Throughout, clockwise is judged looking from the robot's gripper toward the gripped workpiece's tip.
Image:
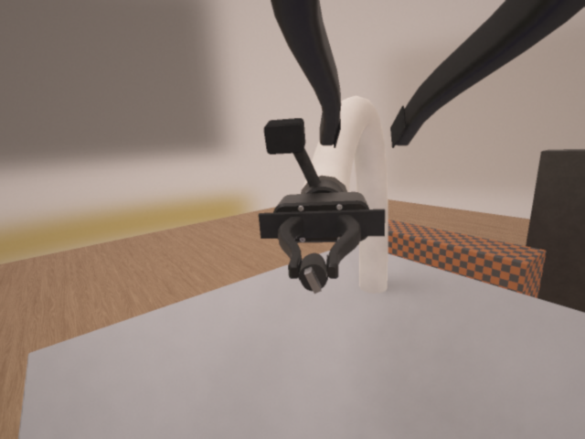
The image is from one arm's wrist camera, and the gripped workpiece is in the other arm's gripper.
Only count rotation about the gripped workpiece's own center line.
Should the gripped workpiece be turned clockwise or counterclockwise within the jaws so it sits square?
Counterclockwise

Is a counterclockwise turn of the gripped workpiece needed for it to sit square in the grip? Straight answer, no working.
Yes
